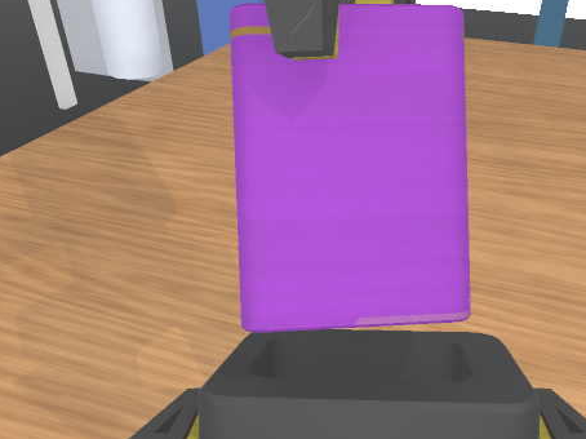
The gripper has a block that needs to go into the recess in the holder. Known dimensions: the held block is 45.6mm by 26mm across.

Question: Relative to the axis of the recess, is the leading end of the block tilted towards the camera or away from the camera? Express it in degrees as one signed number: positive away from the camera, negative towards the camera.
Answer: -3

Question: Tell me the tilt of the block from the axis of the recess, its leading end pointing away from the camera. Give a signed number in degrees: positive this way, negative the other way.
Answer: -3

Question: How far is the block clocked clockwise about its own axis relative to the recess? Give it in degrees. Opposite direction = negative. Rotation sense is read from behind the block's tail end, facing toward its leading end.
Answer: -8
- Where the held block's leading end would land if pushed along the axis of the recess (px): (354,368)
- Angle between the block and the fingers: 5 deg

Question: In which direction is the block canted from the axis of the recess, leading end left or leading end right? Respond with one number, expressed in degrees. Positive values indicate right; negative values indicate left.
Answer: 2

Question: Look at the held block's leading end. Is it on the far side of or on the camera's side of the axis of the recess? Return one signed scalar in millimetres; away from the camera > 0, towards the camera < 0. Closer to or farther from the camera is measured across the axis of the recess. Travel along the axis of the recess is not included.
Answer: -8

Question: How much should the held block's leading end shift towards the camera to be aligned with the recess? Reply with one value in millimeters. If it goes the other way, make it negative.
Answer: -8

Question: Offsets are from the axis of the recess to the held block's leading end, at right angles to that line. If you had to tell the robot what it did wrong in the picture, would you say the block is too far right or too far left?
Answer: I'd say it's too far left.
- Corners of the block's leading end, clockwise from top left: (255,308), (442,299), (472,321), (241,333)
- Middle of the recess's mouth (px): (362,356)

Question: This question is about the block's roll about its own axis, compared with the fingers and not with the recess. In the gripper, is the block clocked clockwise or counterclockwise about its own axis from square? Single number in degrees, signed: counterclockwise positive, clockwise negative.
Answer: 24
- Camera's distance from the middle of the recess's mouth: 12.8 cm
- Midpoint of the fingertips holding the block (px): (346,75)
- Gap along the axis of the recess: 12 mm

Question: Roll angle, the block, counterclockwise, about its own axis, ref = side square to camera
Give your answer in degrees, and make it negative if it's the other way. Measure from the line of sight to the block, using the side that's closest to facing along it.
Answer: 4
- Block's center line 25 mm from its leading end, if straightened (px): (355,197)
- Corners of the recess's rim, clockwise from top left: (271,335), (459,339), (476,383), (241,377)
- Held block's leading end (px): (354,314)
